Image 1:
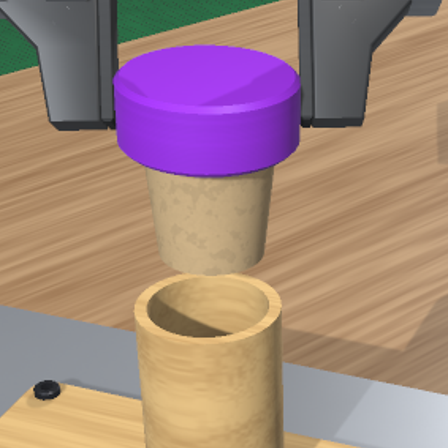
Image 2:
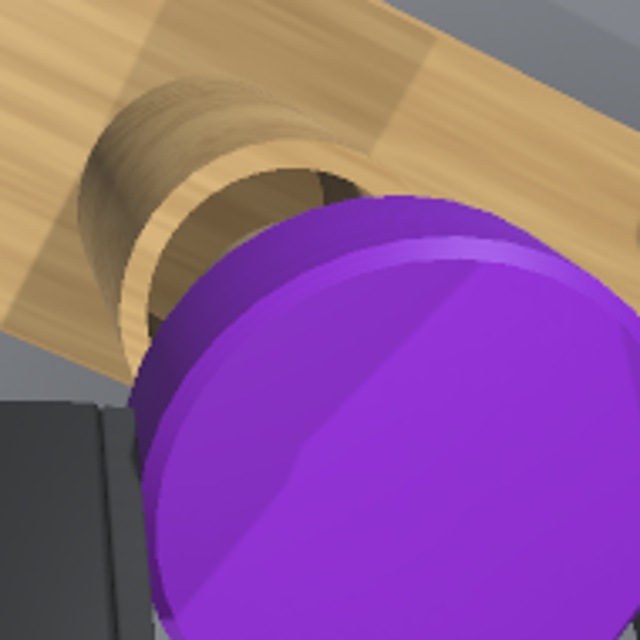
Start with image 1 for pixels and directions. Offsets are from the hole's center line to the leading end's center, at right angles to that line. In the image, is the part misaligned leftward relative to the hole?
No

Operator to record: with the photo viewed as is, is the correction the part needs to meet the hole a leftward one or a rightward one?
Leftward

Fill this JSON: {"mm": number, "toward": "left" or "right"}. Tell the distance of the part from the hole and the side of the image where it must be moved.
{"mm": 1.3, "toward": "left"}
